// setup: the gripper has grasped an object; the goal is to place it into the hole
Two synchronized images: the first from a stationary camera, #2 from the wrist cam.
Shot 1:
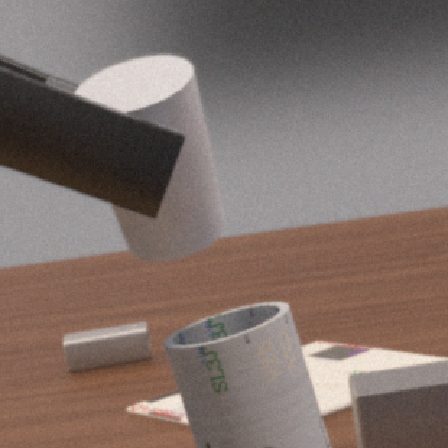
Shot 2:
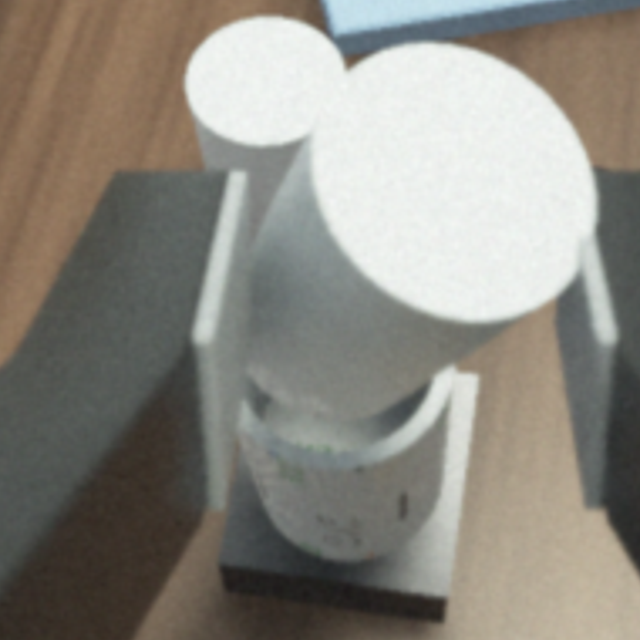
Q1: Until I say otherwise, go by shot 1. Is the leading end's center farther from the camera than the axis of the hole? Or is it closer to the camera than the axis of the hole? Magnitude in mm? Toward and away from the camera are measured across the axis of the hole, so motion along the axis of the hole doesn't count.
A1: closer, 0.4 mm
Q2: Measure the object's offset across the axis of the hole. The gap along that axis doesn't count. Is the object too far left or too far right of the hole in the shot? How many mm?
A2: Left, 3.7 mm
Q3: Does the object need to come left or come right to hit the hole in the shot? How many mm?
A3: Right, 3.7 mm
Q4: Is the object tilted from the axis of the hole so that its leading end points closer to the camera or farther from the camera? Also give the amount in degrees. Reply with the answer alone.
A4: farther, 20°
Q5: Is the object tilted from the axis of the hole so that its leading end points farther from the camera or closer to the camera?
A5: farther
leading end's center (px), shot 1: (176, 234)
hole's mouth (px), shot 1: (226, 324)
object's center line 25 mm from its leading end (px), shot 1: (140, 109)
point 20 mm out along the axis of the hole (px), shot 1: (193, 219)
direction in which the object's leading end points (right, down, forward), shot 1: [0.24, 0.82, 0.52]
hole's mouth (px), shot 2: (336, 352)
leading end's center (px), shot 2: (330, 322)
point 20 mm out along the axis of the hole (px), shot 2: (326, 276)
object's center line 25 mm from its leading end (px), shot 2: (433, 204)
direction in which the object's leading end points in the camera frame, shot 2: [-0.34, 0.38, 0.86]
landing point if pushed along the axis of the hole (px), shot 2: (339, 388)
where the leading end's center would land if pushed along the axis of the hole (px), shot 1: (207, 331)
